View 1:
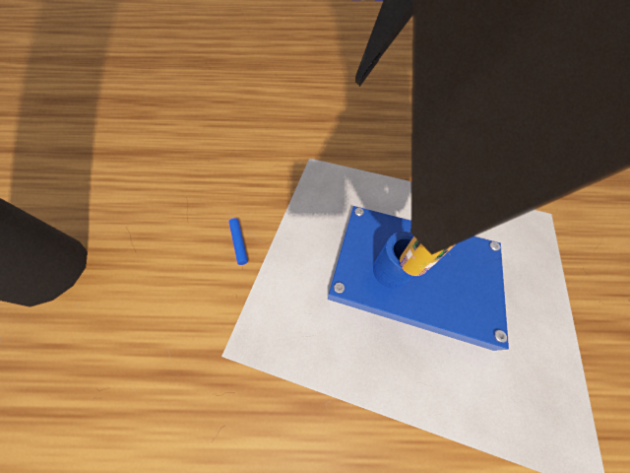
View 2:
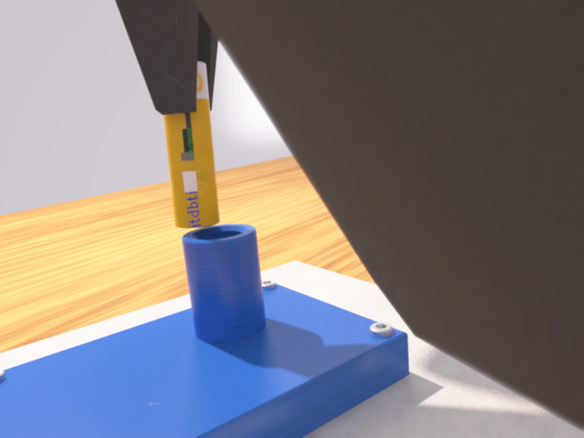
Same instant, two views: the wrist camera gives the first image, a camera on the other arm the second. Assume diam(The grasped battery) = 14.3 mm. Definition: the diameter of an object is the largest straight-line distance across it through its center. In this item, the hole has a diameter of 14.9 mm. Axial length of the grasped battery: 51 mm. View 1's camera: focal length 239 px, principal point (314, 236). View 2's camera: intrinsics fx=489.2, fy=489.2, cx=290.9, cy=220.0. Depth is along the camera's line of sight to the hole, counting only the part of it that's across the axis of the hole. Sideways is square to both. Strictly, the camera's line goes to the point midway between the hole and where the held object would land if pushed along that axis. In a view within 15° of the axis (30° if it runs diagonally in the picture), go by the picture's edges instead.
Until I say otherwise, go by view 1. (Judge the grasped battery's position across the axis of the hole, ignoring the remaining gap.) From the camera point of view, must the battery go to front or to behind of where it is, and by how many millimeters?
To behind, 5.5 mm

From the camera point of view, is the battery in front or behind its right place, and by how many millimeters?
In front, 5.5 mm

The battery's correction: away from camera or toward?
Away from the camera.

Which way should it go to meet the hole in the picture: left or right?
Left

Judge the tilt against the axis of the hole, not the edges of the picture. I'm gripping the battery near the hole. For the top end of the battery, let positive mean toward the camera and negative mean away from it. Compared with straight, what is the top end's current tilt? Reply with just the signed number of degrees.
3

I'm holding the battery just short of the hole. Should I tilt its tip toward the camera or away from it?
Toward the camera.

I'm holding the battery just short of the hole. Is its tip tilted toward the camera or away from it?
Away from the camera.

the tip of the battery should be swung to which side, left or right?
left

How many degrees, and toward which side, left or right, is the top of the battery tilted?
2 degrees, left
